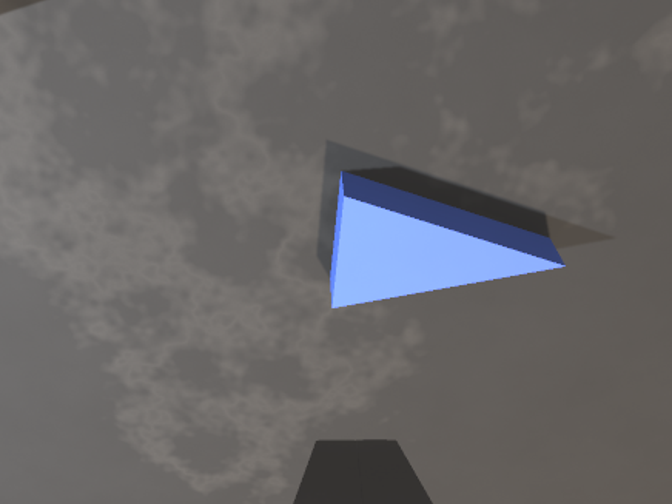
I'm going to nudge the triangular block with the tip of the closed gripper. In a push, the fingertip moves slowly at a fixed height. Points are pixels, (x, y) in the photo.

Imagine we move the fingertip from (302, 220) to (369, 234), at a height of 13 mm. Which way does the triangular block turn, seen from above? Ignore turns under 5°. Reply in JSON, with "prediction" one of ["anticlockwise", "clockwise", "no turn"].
{"prediction": "no turn"}
